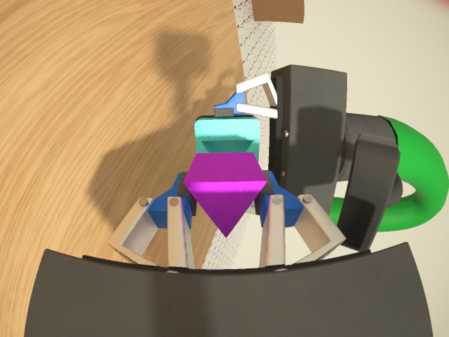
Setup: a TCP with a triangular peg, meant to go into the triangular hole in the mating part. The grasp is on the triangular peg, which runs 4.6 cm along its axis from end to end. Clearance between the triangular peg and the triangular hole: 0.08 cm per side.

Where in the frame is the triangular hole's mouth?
[227, 155]
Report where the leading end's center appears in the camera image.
[225, 168]
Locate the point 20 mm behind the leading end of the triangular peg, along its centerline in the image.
[225, 180]
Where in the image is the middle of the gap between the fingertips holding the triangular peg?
[225, 183]
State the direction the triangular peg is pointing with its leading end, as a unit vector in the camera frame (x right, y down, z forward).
[0.00, -0.36, 0.93]
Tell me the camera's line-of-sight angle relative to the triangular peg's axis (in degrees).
21
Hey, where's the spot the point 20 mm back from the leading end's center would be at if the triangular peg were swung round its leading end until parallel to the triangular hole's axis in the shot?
[225, 180]
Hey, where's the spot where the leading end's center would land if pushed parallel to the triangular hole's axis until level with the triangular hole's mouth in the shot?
[224, 156]
